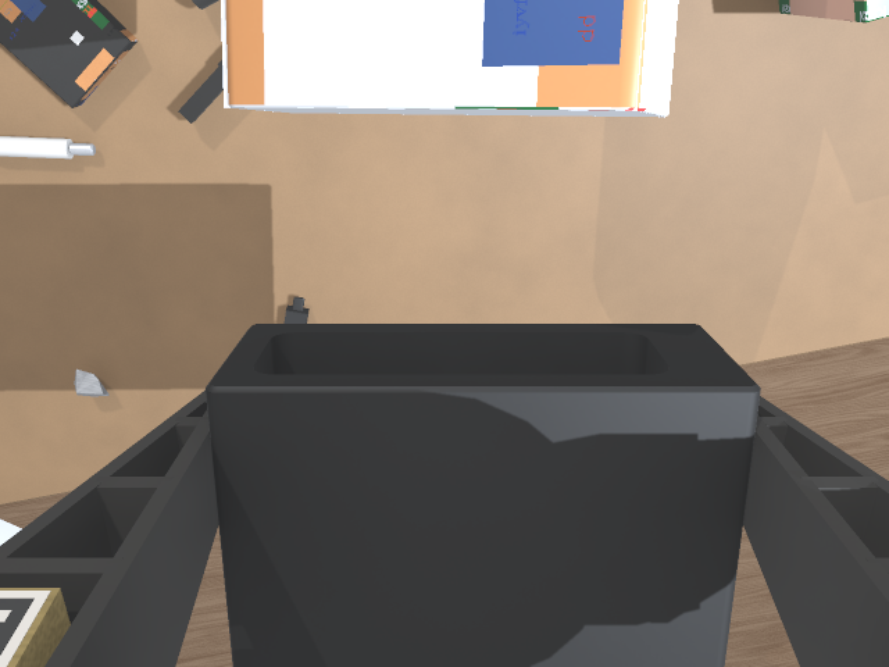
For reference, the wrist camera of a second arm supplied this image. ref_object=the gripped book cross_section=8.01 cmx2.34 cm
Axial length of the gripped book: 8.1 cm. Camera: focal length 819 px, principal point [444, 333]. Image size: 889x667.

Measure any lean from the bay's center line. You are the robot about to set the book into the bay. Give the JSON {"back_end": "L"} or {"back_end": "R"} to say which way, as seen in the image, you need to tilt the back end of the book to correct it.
{"back_end": "L"}
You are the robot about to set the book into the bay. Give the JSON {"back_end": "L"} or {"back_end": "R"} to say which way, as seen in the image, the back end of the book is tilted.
{"back_end": "R"}
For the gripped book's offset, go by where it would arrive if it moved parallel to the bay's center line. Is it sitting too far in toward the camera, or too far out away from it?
Too far in toward the camera
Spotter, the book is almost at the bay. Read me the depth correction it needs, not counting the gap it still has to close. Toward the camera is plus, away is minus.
-6.6 mm
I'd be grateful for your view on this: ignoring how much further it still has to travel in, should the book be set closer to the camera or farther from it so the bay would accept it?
farther
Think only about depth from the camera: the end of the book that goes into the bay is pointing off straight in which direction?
Toward the camera
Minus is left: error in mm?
-4.7 mm
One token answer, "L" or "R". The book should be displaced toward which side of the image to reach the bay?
R
